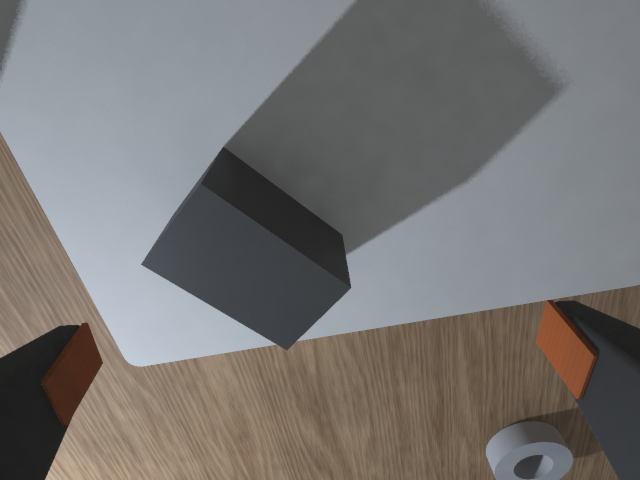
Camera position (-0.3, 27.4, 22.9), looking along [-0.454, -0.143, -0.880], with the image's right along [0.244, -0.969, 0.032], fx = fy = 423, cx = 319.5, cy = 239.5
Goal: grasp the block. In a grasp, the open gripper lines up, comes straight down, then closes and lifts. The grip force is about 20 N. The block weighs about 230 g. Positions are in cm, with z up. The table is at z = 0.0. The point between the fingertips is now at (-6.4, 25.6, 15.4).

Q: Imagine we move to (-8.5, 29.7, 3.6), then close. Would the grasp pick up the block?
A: No
